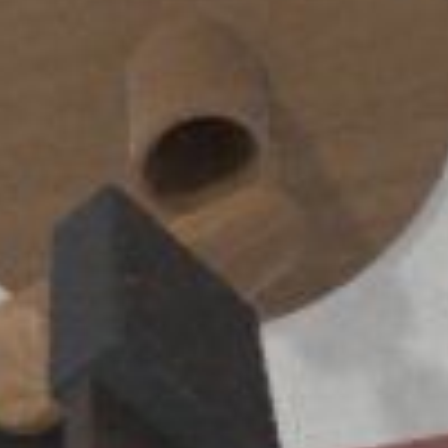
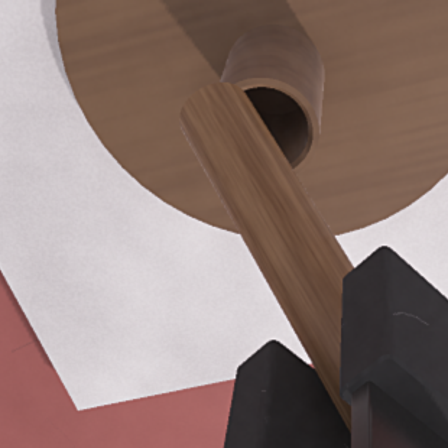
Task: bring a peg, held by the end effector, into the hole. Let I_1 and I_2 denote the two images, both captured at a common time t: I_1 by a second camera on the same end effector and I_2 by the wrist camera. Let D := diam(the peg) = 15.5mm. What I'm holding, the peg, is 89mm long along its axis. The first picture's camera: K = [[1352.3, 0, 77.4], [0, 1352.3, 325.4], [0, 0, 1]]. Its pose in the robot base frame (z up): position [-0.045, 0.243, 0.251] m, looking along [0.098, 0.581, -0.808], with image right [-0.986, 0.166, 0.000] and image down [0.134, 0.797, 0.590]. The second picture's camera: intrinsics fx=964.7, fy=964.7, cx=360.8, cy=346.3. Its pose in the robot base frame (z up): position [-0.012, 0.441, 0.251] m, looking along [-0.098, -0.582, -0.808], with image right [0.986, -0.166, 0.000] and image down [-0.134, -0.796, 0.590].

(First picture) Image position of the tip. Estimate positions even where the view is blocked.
[265, 230]

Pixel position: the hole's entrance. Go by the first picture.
[205, 170]

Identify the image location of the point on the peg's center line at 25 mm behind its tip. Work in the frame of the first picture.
[211, 260]

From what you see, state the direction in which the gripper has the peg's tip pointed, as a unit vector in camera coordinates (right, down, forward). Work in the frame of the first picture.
[0.45, -0.24, 0.86]

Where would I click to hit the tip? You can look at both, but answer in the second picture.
[211, 108]

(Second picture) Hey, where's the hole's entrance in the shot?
[263, 131]

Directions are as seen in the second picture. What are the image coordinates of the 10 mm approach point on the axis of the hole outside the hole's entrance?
[260, 150]

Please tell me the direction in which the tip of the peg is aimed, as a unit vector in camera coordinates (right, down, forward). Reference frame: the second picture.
[-0.45, -0.75, 0.49]

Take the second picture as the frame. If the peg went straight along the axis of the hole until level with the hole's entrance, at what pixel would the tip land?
[214, 96]

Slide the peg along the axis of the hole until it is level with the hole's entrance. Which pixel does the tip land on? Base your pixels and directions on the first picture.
[261, 211]

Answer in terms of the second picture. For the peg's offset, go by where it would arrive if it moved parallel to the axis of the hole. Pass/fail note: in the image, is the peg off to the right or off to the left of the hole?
Off to the left

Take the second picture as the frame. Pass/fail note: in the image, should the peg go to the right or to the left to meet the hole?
To the right

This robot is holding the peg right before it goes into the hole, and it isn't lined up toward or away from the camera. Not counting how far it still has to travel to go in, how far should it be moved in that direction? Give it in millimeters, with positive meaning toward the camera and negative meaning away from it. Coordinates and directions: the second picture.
-5 mm

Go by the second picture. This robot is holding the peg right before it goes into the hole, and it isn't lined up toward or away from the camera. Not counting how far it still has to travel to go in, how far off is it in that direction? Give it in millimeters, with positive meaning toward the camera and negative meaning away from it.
+5 mm

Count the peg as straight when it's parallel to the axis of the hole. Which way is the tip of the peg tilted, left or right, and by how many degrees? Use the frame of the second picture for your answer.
Left, 31 degrees

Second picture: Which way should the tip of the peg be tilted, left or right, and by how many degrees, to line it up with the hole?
Right, 31 degrees

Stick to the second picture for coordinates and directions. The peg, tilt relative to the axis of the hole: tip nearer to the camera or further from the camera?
nearer

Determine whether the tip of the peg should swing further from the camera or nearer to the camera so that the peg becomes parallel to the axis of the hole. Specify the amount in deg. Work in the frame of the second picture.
11° further

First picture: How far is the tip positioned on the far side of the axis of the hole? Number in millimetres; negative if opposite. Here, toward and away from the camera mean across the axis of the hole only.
10

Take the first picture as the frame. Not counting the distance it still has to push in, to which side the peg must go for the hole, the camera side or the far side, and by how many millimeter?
To the camera side, 10 mm.

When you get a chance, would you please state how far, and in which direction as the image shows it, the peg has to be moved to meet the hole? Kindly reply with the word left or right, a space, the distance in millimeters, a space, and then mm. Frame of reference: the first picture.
left 8 mm

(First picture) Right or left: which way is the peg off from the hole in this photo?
It's off to the right.
